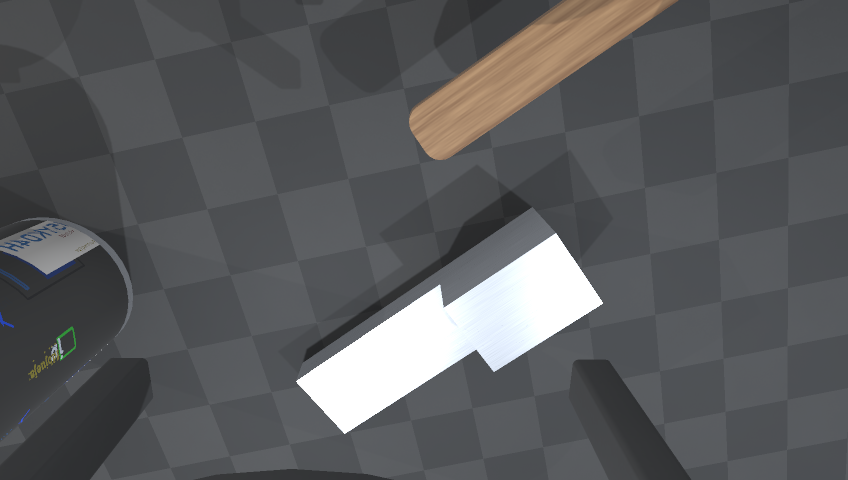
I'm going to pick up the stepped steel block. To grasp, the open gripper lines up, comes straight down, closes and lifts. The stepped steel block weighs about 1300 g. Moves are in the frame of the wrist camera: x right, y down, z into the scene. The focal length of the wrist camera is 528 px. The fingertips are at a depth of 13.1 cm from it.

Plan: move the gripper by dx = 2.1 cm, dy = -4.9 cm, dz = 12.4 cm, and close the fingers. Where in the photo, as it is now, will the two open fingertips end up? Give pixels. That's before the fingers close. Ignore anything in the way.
[328, 208] and [542, 211]

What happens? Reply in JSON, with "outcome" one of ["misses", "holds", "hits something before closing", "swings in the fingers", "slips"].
{"outcome": "hits something before closing"}
